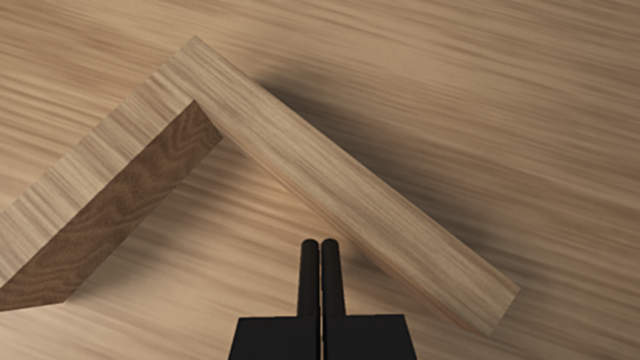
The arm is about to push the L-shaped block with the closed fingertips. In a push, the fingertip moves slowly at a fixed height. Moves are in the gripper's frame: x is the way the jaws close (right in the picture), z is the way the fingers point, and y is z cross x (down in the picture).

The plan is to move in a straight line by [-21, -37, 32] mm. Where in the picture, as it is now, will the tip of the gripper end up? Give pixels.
[251, 101]

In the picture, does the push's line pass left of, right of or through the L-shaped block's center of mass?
Right of it

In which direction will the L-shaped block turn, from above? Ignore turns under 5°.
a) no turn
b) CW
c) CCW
c
